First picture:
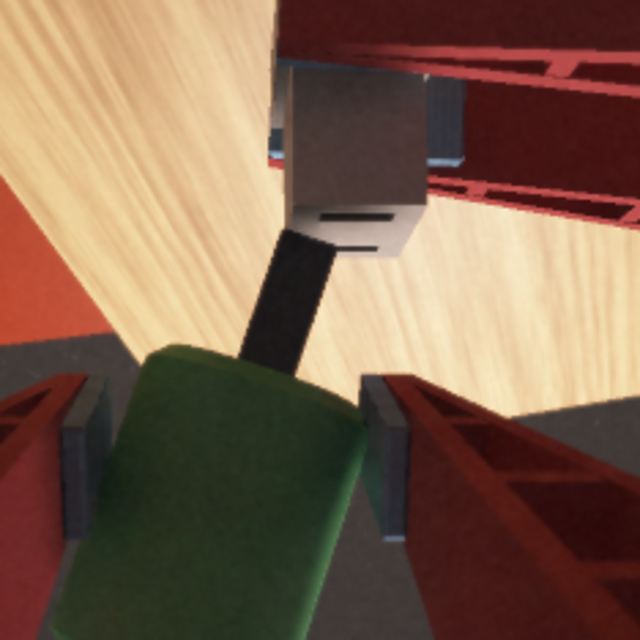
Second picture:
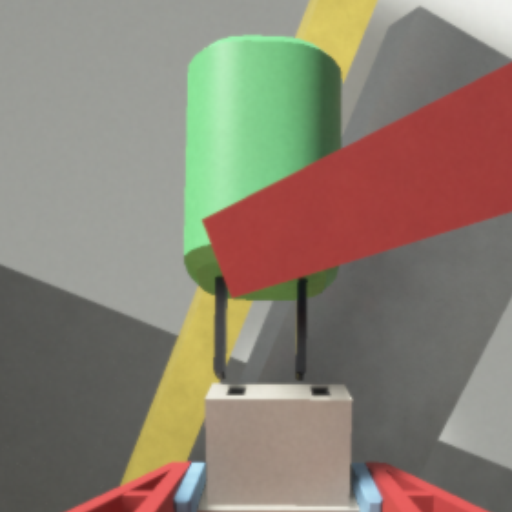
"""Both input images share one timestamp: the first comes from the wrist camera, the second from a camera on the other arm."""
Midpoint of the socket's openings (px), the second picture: [278, 391]
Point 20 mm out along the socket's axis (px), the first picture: [352, 418]
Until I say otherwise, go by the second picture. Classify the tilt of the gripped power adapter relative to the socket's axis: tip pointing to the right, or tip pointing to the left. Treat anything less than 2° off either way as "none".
none
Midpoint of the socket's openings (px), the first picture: [350, 234]
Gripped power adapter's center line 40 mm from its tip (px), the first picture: [187, 602]
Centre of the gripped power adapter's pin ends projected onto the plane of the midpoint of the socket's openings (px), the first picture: [306, 241]
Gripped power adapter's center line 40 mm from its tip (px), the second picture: [264, 128]
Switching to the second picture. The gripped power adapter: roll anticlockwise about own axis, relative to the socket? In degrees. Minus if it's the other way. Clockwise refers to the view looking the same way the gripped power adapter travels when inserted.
0
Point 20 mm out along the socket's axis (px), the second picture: [278, 254]
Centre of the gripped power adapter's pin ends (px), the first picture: [306, 253]
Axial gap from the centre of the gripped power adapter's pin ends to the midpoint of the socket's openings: 1.4 mm
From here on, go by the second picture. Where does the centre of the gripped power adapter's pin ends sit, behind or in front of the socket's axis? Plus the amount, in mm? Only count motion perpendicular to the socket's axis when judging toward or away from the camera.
Behind, 4.6 mm
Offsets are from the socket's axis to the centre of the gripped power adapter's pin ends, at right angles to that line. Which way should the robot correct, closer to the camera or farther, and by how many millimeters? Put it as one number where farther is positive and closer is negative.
-4.6 mm
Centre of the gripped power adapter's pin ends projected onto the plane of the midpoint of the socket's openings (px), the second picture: [260, 386]
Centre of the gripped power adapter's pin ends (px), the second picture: [260, 377]
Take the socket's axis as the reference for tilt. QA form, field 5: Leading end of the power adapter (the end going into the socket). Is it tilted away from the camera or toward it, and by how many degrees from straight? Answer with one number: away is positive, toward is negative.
-19°
